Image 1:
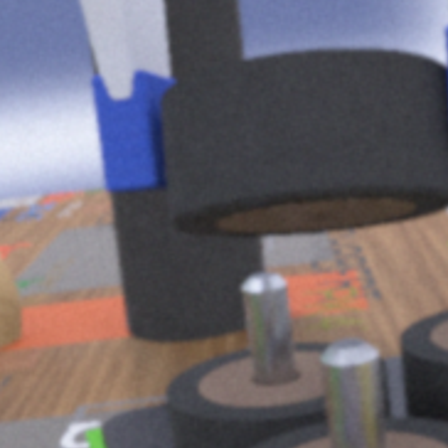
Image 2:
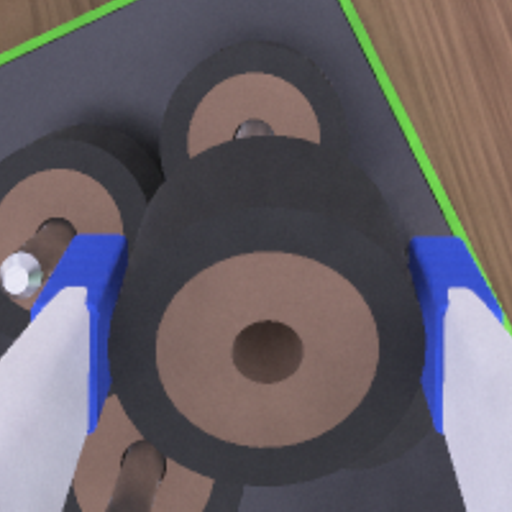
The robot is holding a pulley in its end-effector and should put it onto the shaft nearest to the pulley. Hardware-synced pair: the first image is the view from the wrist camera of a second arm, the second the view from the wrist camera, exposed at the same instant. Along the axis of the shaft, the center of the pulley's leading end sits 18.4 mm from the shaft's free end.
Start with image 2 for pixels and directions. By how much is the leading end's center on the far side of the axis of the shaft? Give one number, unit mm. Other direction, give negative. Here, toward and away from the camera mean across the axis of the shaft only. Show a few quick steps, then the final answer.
Image 2: leading end at (268, 254), shaft at (248, 163)
Image 1: leading end at (315, 217), shaft at (348, 343)
Let g be the gap along the axis, d the offset away from image 2's camera, and s the offset to the right in image 2
s ≈ 6.7 mm
In image 2 it looks 13.7 mm out along the axis: 0.24 g + 0.97 d - 0.1 s = 13.7
In image 1 it looks 21.2 mm out along the axis: 0.95 g + 0.29 d + 0.09 s = 21.2
Solving: g = 18.6 mm, d = 10.2 mm
Answer: 10.2
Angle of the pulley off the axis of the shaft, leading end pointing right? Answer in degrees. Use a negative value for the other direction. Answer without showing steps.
-5
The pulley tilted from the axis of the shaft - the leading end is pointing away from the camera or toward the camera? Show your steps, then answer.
If it were straight, the pulley would be seen about 20° from end-on
It's seen about 38° from end-on
Its rear end leans 38 - 20 = 18° away from the camera, so its leading end points toward the camera
Answer: Toward
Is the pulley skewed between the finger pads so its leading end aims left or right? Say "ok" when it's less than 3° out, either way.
ok
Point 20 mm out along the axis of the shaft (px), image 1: (335, 219)
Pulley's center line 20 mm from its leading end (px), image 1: (305, 96)
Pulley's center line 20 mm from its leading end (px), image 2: (267, 349)
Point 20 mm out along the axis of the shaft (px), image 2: (241, 190)
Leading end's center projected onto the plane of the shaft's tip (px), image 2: (271, 219)
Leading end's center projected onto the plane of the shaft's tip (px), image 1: (327, 324)
